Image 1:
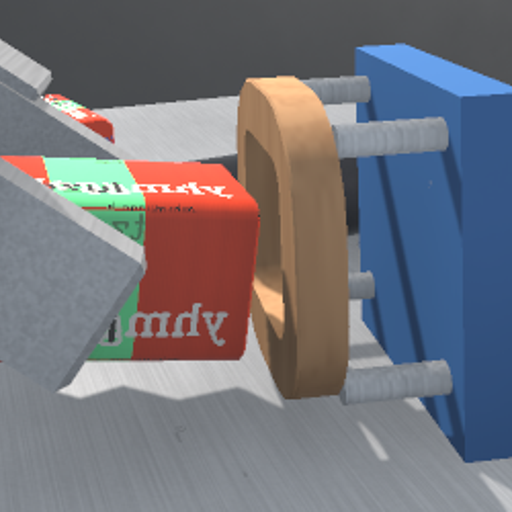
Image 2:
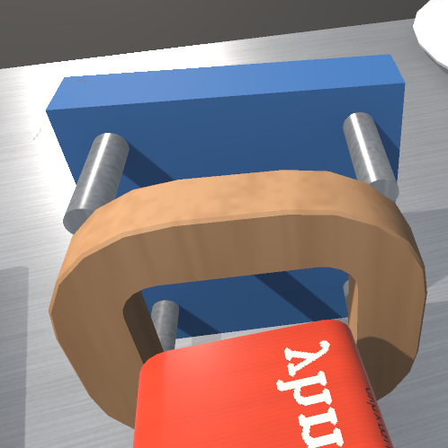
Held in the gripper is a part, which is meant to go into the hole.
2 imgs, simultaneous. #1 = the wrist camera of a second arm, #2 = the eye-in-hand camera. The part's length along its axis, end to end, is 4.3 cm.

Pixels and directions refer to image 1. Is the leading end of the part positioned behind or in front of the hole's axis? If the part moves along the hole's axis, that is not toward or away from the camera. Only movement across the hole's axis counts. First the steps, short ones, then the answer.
Image 1: tip at (230, 256), hole at (262, 228)
Image 2: tip at (256, 401), hole at (252, 346)
Let g be the gap along the axis, d the offset away from image 1's camera, and s the offset downward in image 1
s ≈ 4.2 mm
In image 1 it looks 5.8 mm out along the axis: 0.98 g + 0.18 d = 5.8
In image 2 it looks 0.5 mm across the axis (right is positive): -0.9 d + 0.43 s = 0.5
Solving: g = 5.7 mm, d = 1.5 mm
=> Behind

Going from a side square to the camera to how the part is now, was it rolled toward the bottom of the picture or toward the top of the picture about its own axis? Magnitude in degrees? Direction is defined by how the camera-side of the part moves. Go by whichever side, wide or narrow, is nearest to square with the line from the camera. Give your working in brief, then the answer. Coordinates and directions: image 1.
Across its tip, its midline runs from (222, 328) to (239, 183)
Square to the camera, that would run from (230, 336) to (231, 180)
So it's rolled about 21° toward the bottom of the picture
=> Down, 21°

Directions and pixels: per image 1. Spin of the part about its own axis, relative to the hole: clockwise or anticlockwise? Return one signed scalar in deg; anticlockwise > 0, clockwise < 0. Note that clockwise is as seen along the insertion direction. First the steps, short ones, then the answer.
Across its tip, its midline runs from (222, 328) to (239, 183)
Matched to the hole, that would run from (223, 329) to (238, 183)
So it's rolled about 1° clockwise
=> -1

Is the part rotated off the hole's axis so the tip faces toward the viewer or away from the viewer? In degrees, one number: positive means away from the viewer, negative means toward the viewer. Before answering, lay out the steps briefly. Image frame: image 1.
If it were straight, the part would be seen about 82° from end-on
It's seen about 73° from end-on
Its back end leans 82 - 73 = 9° toward the viewer, so its tip points away from the viewer
=> +9

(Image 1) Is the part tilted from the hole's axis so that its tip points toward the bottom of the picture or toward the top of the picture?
Down

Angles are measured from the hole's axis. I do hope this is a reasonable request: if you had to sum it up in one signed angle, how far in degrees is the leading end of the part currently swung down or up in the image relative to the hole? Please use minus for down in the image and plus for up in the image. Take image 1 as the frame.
-6°

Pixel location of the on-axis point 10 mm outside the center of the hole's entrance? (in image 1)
(204, 233)

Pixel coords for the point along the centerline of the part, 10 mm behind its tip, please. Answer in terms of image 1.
(173, 255)

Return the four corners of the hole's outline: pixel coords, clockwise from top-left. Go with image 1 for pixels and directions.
(243, 123), (278, 165), (284, 350), (249, 279)

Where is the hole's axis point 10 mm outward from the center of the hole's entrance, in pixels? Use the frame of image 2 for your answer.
(253, 416)

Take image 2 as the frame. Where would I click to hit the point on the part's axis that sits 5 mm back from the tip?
(261, 435)

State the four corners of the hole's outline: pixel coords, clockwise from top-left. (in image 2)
(112, 290), (358, 262), (355, 388), (165, 415)

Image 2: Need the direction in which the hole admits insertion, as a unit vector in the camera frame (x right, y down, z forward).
[-0.15, -0.61, 0.78]

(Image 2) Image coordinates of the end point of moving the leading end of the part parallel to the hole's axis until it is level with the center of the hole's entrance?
(256, 364)

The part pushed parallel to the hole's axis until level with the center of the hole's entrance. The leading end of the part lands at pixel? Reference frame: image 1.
(263, 253)
